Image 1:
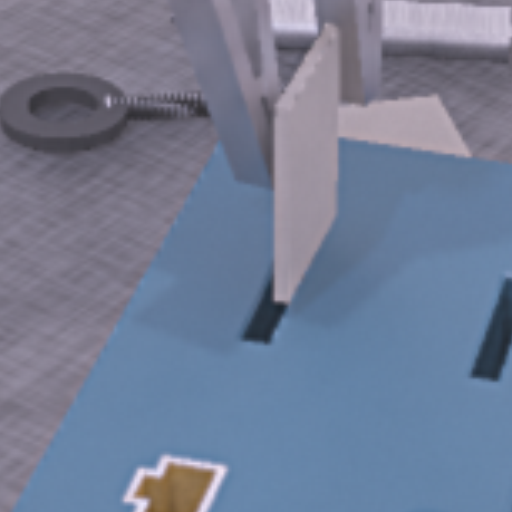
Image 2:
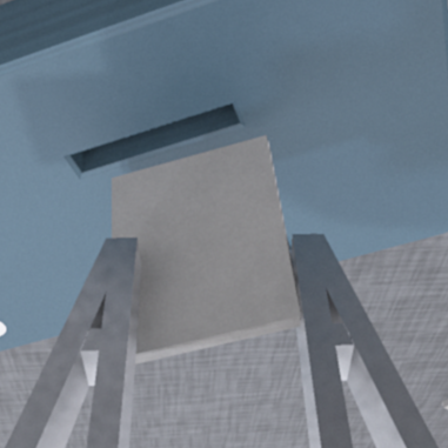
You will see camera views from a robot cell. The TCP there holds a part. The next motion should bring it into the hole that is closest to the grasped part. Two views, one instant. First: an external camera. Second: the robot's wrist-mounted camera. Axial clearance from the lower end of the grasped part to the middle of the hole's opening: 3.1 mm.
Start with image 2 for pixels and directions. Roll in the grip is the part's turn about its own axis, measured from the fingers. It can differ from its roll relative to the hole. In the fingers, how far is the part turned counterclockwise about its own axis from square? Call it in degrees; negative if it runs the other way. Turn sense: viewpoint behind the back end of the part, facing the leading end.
16
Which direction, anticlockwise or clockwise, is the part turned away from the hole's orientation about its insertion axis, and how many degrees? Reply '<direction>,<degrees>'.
clockwise,2
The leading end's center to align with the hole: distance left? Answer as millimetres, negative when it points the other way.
5
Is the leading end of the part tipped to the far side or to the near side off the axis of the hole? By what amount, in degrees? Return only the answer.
0°
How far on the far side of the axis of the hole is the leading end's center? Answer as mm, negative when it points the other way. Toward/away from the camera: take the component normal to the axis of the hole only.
1
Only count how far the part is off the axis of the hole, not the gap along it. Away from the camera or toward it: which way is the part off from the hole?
away
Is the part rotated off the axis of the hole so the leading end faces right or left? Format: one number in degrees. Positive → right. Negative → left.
0
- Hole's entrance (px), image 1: [278, 289]
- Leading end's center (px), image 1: [305, 257]
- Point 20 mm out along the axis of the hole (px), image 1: [280, 170]
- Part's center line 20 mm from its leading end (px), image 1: [307, 138]
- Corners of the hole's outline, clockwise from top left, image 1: [288, 239], [315, 243], [268, 341], [240, 337]
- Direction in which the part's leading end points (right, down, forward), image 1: [-0.07, 0.83, 0.55]
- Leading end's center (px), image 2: [189, 160]
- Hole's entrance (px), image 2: [154, 142]
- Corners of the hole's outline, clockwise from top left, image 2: [69, 158], [232, 106], [241, 126], [81, 175]
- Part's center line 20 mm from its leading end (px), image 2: [199, 266]
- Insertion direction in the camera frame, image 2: [-0.09, -0.79, 0.61]
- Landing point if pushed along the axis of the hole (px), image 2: [188, 146]
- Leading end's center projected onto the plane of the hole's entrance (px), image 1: [305, 275]
